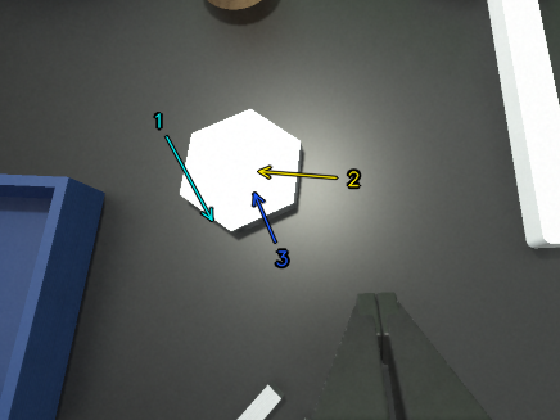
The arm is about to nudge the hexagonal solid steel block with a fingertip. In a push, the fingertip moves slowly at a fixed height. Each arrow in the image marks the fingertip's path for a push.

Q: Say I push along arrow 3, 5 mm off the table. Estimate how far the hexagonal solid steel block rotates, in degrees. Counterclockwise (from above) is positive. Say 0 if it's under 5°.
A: 0
